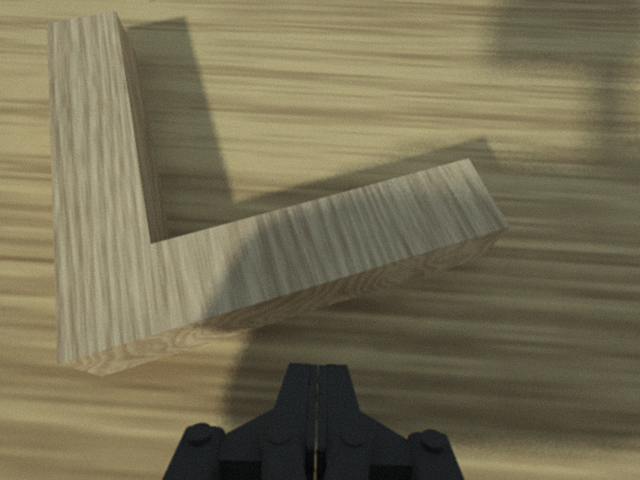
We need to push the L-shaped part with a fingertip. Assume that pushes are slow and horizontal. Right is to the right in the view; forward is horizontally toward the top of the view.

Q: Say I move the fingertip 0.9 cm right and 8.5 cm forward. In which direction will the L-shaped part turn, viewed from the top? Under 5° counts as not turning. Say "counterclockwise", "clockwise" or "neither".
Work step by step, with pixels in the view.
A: The push goes from [317, 387] to [343, 135].
In the view, it goes mostly up.
The center of mass is at [199, 201]. Projected to the push's height, it's at [195, 193].
The push's line passes right of the center of mass.
Pushing up, right of the center of mass, turns it counterclockwise.
Answer: counterclockwise

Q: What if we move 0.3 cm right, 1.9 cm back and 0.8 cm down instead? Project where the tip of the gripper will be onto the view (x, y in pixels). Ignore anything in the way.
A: [327, 468]
